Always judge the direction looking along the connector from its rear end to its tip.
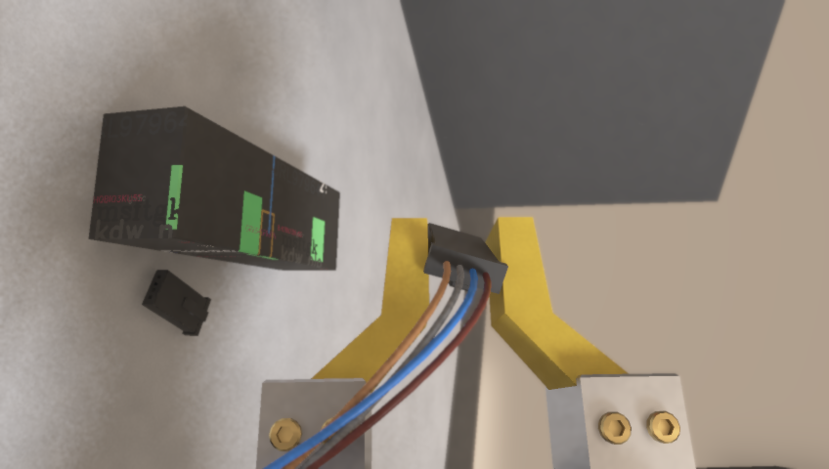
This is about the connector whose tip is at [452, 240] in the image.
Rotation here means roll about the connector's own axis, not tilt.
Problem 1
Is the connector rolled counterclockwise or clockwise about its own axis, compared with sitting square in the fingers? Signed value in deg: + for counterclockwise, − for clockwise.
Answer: -17

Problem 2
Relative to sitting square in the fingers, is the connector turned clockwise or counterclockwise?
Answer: Clockwise
